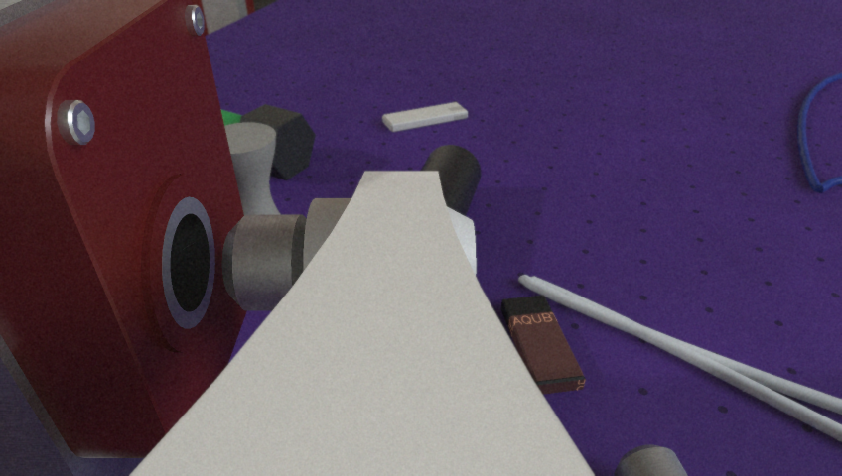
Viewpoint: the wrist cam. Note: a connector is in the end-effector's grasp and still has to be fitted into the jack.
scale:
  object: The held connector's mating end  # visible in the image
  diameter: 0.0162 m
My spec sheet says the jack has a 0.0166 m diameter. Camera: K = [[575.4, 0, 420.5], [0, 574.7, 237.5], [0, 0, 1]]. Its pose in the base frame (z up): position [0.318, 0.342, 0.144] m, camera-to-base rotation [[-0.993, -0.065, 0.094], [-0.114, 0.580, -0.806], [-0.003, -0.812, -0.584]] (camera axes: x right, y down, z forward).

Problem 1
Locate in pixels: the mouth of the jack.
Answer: (191, 262)
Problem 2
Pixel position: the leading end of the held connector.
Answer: (233, 262)
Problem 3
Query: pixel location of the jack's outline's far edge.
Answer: (209, 262)
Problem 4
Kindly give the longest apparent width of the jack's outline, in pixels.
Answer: 98 px
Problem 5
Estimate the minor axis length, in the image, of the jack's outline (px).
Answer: 39 px
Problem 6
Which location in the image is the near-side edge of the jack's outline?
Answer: (169, 262)
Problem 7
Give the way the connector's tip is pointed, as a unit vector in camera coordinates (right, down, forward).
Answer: [-1.00, 0.01, 0.00]
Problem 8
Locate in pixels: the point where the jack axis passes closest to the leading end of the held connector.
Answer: (233, 262)
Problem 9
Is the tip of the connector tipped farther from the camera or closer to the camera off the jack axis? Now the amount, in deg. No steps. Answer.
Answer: 0°
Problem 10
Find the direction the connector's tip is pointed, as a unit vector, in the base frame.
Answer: [0.99, 0.12, 0.00]
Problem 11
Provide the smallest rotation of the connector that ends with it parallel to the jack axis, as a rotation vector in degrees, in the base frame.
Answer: [0, 0, 0]
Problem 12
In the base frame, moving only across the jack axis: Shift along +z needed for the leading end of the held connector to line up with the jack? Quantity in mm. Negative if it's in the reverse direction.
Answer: 0.1
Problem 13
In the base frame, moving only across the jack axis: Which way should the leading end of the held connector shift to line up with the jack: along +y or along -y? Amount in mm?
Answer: 0.0 mm
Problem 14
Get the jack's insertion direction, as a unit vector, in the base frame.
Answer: [0.99, 0.11, 0.00]
